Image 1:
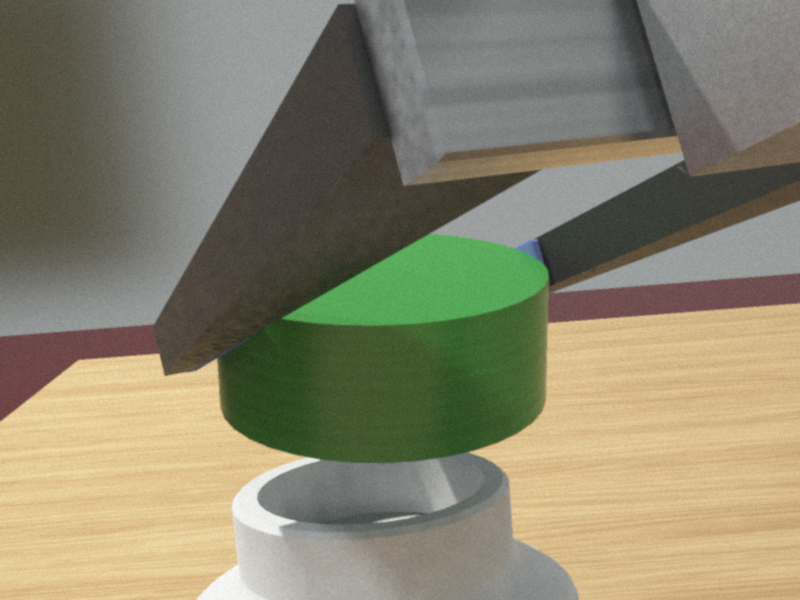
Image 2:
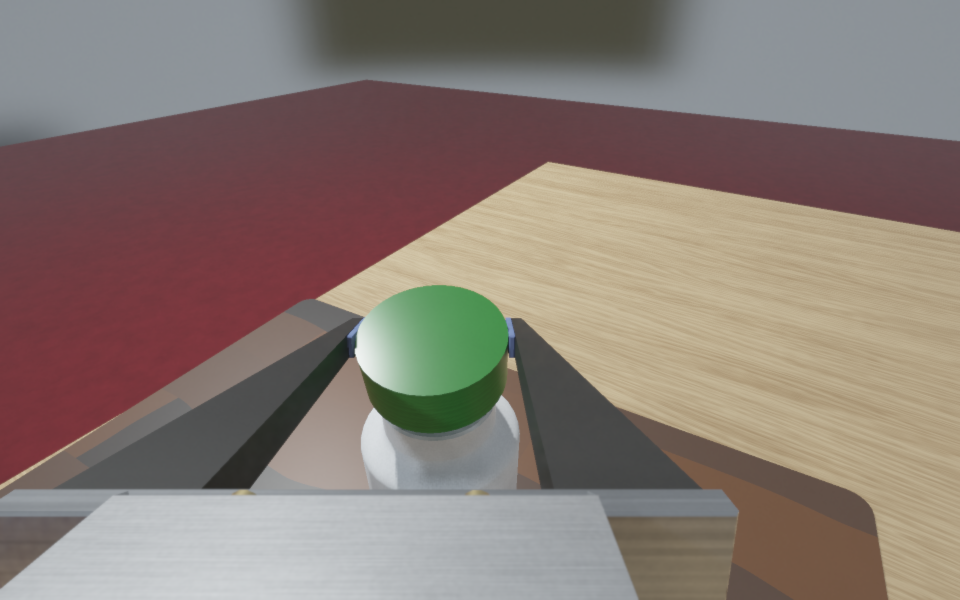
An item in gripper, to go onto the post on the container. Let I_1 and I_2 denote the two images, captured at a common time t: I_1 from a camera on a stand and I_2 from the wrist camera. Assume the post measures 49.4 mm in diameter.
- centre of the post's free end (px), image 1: [370, 484]
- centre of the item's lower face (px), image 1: [383, 395]
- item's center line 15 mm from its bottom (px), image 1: [381, 312]
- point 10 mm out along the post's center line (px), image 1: [365, 430]
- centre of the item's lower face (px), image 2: [437, 372]
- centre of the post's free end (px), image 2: [438, 393]
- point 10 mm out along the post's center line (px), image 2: [437, 375]
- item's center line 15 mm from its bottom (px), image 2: [433, 346]
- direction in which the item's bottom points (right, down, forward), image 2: [0.02, 0.75, 0.66]
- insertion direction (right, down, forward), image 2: [0.00, 0.84, 0.55]
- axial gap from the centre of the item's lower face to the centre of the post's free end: 17.1 mm
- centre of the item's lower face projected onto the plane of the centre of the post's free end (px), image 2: [439, 403]
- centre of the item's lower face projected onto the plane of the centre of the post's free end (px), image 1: [391, 490]

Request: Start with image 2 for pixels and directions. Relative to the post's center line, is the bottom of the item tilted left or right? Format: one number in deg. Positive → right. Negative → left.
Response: 2

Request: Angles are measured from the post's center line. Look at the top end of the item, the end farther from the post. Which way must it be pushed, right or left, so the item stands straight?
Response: Right

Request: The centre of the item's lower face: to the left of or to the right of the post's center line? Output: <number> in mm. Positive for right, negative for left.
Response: 0.2

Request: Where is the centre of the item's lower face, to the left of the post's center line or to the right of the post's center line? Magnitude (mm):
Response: 0.2 mm right

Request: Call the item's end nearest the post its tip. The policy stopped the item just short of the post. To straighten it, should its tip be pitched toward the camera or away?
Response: Its tip should be pitched toward the camera.

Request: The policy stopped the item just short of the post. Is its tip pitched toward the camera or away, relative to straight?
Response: Its tip is pitched away from the camera.

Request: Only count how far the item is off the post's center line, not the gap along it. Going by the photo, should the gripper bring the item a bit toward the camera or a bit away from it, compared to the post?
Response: A bit away from the camera, 5.8 mm.

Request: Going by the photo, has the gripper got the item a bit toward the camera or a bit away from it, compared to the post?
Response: A bit toward the camera, 5.8 mm.
